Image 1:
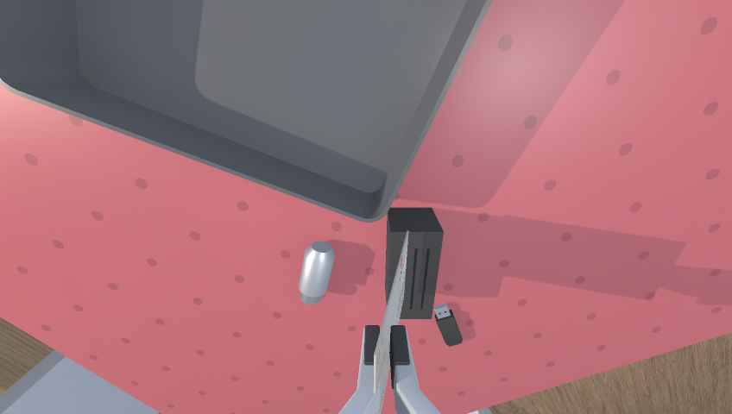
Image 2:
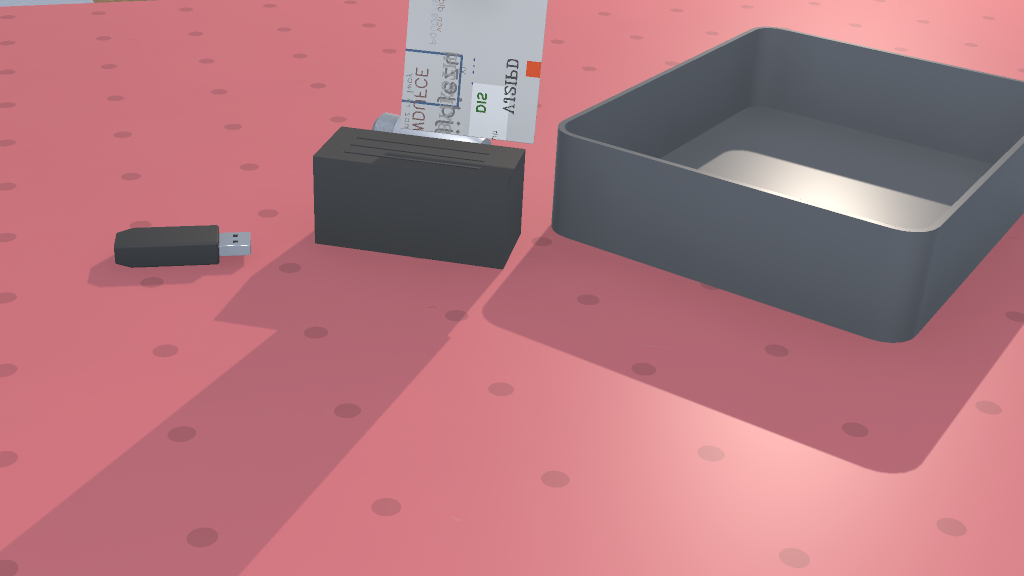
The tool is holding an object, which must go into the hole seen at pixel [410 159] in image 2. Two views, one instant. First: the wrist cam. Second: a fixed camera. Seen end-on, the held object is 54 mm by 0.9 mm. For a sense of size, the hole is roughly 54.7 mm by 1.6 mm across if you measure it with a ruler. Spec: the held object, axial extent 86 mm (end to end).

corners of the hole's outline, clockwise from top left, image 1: (427,249), (429,249), (422,309), (420,309)
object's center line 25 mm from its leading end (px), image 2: (471,72)
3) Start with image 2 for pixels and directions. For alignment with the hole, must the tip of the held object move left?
yes
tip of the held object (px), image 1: (405,266)
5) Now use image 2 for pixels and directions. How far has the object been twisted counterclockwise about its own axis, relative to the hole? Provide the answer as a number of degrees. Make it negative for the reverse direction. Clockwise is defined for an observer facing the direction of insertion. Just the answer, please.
0
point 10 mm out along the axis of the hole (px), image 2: (411,135)
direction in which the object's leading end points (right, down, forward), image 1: [0.25, -0.43, 0.87]
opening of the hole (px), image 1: (424,281)
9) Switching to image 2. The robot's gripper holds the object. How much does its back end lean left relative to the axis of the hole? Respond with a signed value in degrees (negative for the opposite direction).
-3
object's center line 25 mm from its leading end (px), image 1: (399,292)
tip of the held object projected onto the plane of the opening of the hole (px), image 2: (465,151)
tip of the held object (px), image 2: (466,136)
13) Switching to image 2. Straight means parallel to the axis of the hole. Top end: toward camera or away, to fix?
toward
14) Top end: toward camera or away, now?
away
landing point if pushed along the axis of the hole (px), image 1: (404,260)
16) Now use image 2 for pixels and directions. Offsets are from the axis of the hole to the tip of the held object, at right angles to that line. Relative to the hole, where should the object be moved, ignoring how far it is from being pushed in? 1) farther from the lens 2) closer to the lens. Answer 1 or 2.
2
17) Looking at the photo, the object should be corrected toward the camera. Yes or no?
Yes
